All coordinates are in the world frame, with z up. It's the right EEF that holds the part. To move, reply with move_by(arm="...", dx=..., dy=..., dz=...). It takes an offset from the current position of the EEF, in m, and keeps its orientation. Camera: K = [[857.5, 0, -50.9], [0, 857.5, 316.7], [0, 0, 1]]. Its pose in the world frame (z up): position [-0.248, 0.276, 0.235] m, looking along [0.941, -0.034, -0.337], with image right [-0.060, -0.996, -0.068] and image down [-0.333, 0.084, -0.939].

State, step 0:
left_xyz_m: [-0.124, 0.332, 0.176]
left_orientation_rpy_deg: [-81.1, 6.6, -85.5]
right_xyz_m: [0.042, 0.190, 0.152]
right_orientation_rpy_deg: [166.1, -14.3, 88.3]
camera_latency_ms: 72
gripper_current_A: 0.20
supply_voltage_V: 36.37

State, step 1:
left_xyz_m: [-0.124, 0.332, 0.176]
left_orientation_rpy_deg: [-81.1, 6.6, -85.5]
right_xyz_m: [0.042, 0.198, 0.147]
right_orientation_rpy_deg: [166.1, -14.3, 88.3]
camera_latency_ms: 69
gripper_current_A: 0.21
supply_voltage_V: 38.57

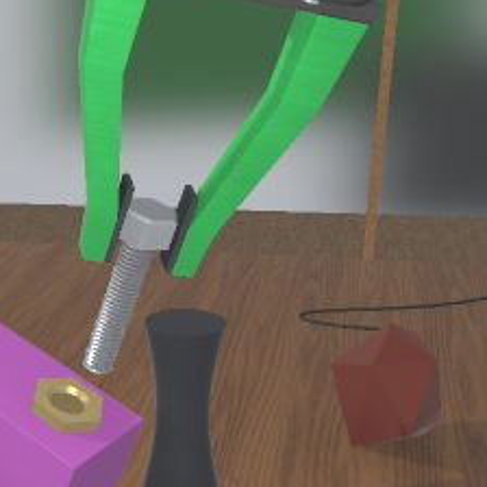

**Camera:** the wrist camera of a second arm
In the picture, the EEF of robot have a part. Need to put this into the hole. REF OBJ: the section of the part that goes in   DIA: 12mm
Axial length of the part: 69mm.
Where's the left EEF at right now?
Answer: [-0.124, 0.332, 0.176]
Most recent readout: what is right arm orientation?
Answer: [166.1, -14.3, 88.3]
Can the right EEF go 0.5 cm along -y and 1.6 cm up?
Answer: move_by(arm="right", dx=0.000, dy=-0.005, dz=0.016)
